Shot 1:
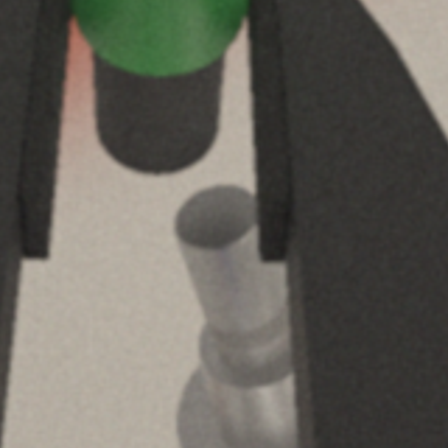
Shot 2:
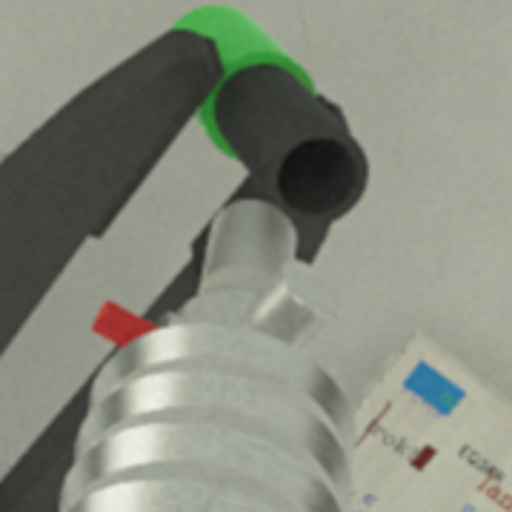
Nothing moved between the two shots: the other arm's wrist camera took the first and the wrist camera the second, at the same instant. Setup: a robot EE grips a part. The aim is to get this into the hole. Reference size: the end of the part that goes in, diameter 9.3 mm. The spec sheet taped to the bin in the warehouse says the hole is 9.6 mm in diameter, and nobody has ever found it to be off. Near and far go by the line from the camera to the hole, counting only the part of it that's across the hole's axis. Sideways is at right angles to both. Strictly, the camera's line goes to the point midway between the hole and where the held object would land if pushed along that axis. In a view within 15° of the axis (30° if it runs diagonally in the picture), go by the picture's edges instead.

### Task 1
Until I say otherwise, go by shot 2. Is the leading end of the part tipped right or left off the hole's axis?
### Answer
Right
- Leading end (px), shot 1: [216, 216]
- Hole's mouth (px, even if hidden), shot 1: [157, 120]
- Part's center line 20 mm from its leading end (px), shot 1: [258, 340]
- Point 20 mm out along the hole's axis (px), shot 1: [155, 212]
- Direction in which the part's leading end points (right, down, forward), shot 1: [-0.21, -0.77, -0.60]
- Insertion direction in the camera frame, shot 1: [0.06, -0.58, -0.81]
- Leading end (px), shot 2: [254, 233]
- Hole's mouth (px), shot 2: [317, 177]
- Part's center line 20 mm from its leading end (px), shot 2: [236, 348]
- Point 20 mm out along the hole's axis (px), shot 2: [386, 265]
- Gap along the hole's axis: 5.4 mm
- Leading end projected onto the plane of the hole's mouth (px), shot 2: [239, 211]
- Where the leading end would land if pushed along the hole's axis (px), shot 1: [219, 190]
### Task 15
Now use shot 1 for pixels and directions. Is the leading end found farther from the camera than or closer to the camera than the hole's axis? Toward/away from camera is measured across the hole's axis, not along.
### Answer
Closer
